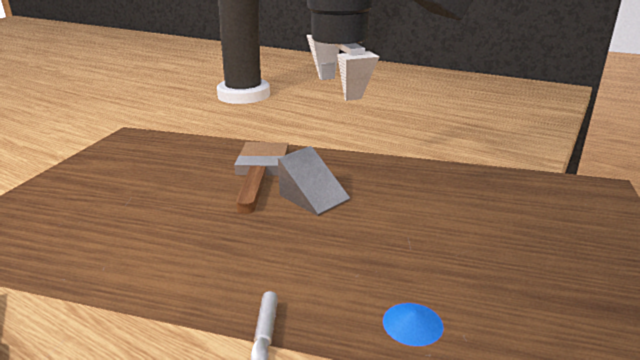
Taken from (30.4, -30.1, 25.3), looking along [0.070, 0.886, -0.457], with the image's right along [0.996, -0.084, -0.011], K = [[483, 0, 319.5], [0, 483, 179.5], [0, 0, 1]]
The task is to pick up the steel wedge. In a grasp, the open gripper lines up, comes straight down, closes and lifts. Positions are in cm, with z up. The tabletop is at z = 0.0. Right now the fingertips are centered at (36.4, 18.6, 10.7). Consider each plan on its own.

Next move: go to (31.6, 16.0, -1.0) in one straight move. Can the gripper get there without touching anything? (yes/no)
no

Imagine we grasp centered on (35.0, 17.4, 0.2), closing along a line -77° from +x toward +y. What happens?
A finger hits the steel wedge on the way in.

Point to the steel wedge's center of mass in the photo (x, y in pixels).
(308, 182)
